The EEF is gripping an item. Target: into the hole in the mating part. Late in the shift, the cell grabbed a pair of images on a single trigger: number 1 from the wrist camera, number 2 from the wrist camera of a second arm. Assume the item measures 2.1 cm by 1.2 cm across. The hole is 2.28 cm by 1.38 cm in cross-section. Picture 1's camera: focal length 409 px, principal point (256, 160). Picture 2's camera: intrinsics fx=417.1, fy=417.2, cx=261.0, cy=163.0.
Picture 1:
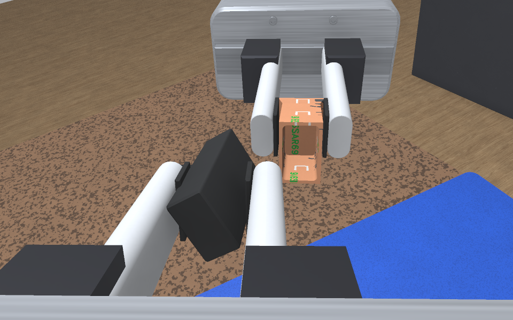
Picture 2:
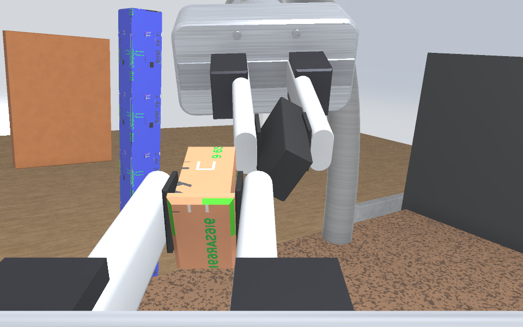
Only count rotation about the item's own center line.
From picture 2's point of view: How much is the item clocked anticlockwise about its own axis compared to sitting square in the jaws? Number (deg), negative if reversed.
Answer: -30
